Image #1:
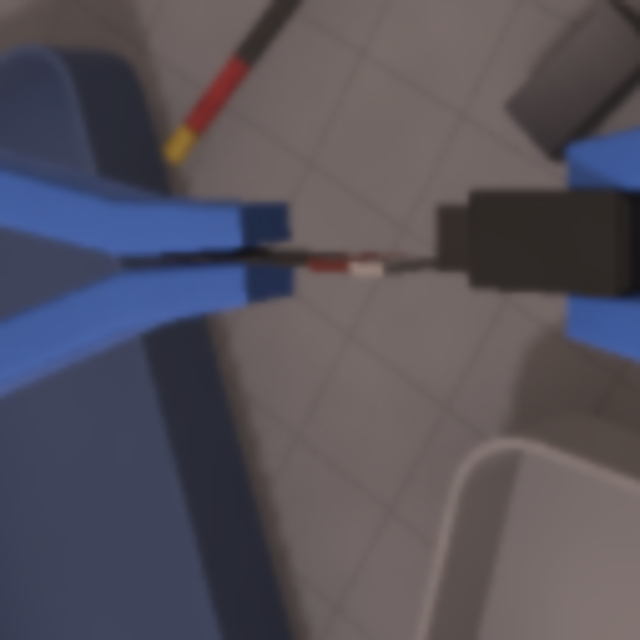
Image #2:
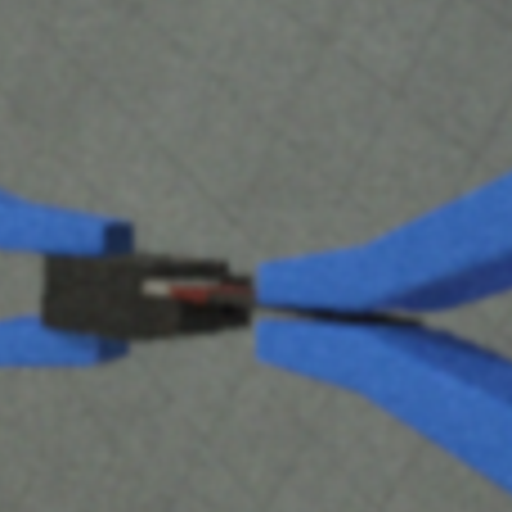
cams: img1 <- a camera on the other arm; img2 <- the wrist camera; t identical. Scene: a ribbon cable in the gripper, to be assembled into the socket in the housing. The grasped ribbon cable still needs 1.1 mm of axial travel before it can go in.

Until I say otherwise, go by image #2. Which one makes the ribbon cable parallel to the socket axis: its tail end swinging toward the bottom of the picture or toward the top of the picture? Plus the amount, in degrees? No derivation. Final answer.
Up, 2°
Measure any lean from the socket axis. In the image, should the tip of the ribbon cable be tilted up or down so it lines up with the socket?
down
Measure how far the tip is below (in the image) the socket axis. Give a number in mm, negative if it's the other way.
-2
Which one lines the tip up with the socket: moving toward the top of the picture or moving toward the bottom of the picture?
Down
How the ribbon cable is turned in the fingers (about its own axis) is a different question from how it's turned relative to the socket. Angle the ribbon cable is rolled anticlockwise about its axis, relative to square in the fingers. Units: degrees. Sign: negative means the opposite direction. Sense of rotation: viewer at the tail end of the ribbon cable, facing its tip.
0
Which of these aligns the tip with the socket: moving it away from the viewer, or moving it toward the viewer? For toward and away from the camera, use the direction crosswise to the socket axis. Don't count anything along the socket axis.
Away
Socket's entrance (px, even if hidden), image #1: [480, 235]
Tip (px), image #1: [412, 266]
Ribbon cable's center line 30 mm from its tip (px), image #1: [206, 251]
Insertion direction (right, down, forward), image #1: [0.72, 0.01, -0.69]
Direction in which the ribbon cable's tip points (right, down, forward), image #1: [0.76, 0.04, -0.64]
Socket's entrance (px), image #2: [217, 305]
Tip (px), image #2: [174, 286]
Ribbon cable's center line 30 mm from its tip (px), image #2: [378, 320]
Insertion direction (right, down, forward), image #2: [-0.70, -0.09, 0.71]
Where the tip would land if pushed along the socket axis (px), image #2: [168, 285]
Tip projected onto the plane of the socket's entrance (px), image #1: [420, 266]
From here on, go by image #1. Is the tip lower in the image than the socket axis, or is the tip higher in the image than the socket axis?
Lower
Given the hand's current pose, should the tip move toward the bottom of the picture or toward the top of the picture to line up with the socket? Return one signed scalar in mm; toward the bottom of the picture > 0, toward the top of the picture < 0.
-4
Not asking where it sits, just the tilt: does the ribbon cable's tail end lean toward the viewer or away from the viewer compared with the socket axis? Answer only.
Toward
